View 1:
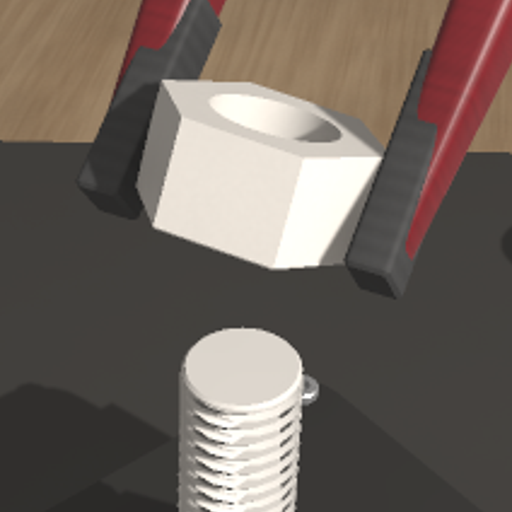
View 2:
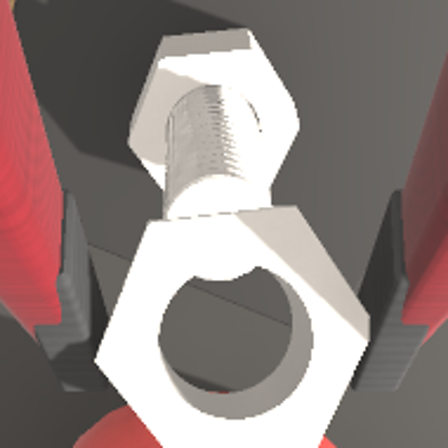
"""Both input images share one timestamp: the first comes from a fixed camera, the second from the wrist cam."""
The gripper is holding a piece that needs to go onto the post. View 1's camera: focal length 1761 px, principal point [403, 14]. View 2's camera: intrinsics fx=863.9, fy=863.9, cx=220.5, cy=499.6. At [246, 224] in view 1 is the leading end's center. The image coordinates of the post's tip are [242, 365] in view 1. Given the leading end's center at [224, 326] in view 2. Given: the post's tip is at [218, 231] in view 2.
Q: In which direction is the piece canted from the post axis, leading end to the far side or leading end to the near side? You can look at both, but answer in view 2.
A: far side

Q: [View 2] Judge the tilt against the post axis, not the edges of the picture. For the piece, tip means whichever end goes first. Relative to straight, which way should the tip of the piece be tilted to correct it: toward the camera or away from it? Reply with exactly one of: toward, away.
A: toward

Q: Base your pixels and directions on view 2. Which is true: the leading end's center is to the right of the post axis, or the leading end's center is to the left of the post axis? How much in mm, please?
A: right, 0.3 mm

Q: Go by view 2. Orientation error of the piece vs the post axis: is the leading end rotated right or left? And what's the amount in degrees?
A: left, 5°

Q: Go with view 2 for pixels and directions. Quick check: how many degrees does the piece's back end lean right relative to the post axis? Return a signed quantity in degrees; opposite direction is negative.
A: +5

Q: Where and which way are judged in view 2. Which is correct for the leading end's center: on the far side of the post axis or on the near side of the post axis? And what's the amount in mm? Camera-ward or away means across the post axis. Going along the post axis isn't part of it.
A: far side, 1.2 mm
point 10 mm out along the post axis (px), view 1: [244, 304]
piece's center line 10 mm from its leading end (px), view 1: [267, 146]
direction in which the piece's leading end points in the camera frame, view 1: [-0.27, 0.95, 0.17]
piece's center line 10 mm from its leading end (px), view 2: [232, 338]
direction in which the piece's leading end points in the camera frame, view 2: [-0.08, -0.32, 0.94]
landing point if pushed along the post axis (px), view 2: [220, 238]
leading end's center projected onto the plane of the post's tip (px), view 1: [240, 372]
